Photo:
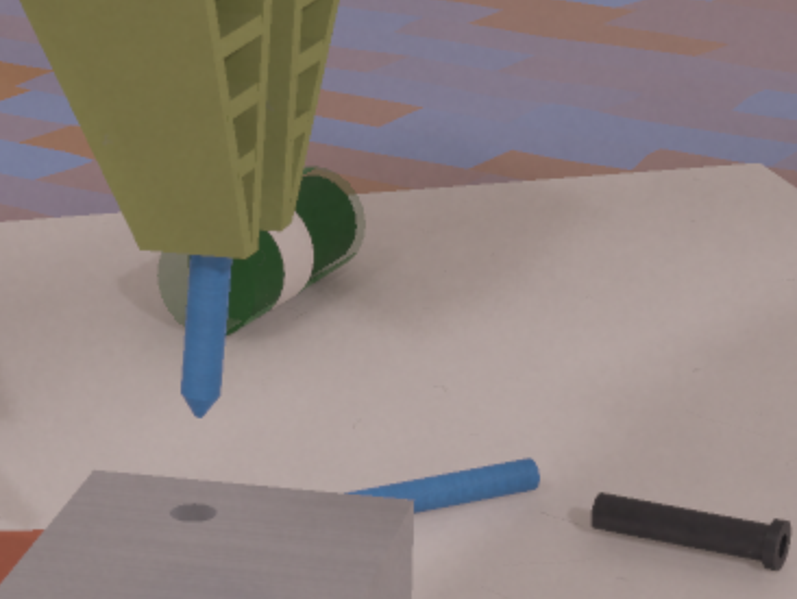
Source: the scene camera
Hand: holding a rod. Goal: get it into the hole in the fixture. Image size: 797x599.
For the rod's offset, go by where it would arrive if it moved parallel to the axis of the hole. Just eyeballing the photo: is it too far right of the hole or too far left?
It's too far right.
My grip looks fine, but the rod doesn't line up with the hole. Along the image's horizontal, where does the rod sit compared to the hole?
To the right of it.
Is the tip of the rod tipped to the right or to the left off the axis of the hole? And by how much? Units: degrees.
5° left
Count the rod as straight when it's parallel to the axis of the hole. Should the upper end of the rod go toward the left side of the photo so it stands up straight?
Yes
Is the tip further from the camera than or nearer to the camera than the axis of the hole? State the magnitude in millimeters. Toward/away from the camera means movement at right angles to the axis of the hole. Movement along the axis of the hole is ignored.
1.6 mm further
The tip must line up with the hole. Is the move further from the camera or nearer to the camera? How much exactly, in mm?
1.6 mm nearer
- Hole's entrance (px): [193, 512]
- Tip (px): [198, 416]
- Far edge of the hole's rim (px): [193, 503]
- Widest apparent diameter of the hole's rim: 47 px
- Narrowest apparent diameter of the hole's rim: 18 px
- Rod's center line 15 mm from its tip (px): [206, 314]
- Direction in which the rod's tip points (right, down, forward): [-0.08, 0.89, 0.45]
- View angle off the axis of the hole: 67°
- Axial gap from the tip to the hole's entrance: 14.0 mm
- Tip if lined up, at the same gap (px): [191, 420]
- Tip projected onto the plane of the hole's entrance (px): [200, 508]
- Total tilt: 5°
